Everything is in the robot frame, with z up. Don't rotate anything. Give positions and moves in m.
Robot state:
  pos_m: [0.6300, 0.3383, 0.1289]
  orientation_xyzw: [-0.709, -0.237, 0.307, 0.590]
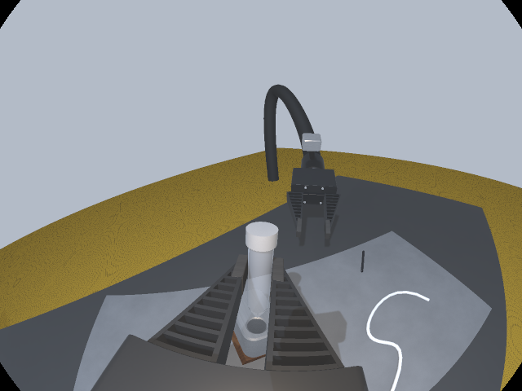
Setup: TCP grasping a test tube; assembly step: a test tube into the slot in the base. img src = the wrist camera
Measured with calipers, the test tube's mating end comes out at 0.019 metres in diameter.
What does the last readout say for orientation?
[-0.709, -0.237, 0.307, 0.590]
